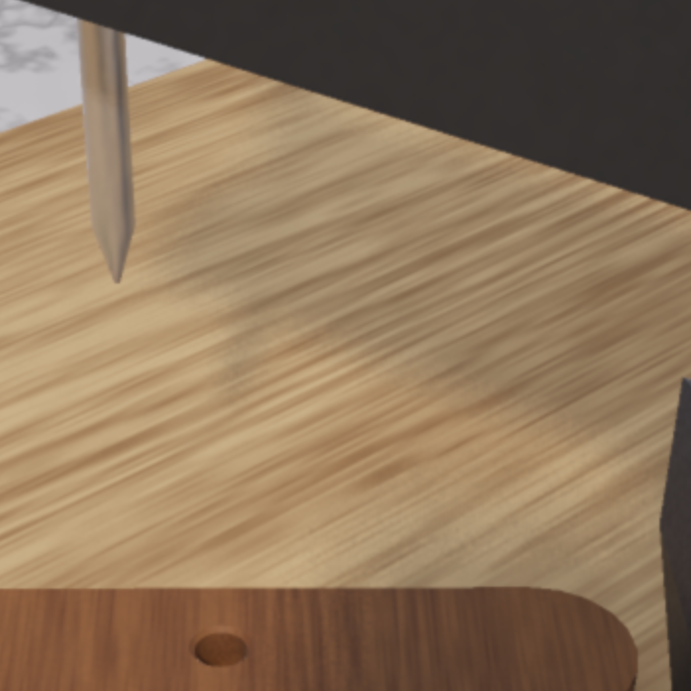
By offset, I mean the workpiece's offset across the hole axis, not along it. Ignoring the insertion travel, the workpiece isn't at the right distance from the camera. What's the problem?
It's too far from the camera.

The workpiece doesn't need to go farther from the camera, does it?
No, it doesn't.

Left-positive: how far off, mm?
8.6 mm

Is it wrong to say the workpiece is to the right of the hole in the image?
Yes
